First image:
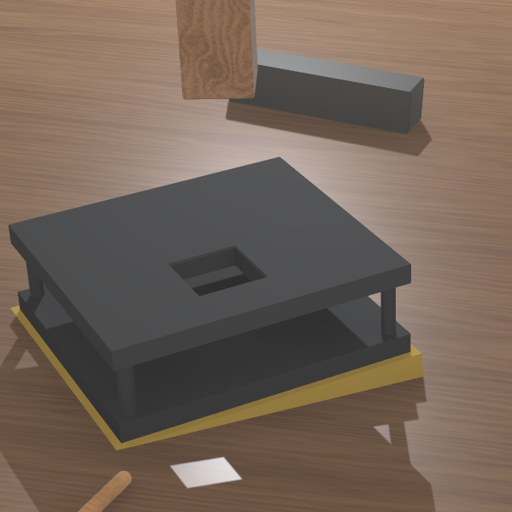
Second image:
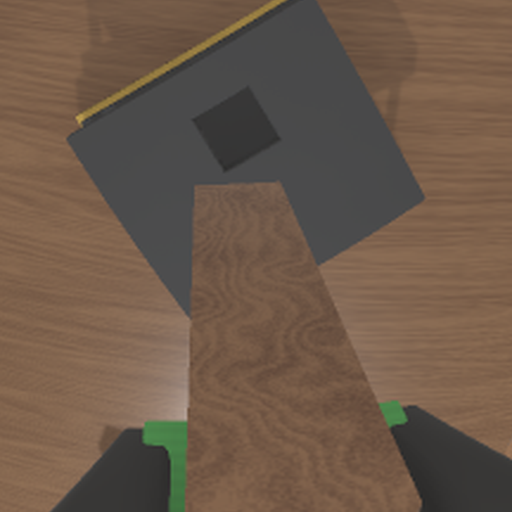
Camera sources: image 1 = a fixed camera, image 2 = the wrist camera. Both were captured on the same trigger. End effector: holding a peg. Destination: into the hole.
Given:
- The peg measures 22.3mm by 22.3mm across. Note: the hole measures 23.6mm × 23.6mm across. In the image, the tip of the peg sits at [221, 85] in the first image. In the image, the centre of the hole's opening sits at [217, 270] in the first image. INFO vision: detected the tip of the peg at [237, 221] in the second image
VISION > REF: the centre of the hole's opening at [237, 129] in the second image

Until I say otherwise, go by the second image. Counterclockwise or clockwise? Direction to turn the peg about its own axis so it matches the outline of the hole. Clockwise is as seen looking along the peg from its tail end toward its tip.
Counterclockwise

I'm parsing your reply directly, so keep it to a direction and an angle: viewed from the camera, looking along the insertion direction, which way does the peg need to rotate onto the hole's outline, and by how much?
counterclockwise 29°

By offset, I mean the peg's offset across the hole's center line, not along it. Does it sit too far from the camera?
Yes.

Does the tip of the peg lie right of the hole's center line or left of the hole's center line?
Left
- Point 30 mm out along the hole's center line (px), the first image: [211, 188]
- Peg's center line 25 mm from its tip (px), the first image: [216, 10]
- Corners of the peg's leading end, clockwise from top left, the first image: [191, 73], [255, 72], [252, 98], [185, 99]
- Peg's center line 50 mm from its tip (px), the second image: [255, 322]
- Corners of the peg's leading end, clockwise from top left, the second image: [197, 187], [276, 183], [276, 253], [199, 257]
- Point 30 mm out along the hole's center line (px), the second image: [243, 151]
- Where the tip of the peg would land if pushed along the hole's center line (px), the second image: [227, 158]
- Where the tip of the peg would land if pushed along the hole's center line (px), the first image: [231, 253]
